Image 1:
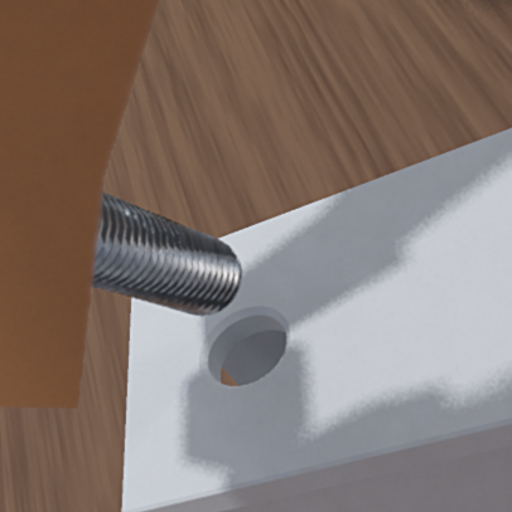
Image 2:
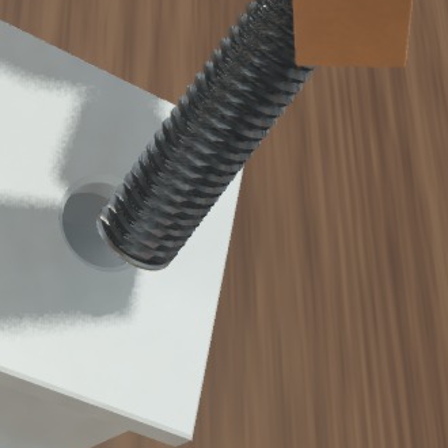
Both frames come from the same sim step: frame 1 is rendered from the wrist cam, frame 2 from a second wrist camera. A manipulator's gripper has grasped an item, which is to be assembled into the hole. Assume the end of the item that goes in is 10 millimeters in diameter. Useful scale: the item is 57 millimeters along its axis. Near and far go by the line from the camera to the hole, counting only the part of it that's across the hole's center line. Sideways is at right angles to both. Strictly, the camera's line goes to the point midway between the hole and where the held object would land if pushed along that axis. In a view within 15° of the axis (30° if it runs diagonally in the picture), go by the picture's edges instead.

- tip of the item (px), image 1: (206,277)
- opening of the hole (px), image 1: (243,346)
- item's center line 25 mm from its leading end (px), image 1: (105,242)
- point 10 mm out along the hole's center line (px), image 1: (204,301)
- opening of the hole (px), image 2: (106,221)
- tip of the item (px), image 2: (133,239)
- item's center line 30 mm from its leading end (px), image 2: (285,31)
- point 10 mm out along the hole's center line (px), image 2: (145,191)
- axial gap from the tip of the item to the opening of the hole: 8 mm
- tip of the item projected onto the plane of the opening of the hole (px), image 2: (100,263)
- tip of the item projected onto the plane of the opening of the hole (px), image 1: (237,315)
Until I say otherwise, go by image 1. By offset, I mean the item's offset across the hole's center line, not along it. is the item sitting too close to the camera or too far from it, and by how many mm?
too far from the camera, 5 mm
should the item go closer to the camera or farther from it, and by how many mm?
closer to the camera, 5 mm
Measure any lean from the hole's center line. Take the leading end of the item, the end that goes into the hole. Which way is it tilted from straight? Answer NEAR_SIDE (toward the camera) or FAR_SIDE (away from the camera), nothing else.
FAR_SIDE
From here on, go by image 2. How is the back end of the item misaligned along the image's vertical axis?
Tilted up
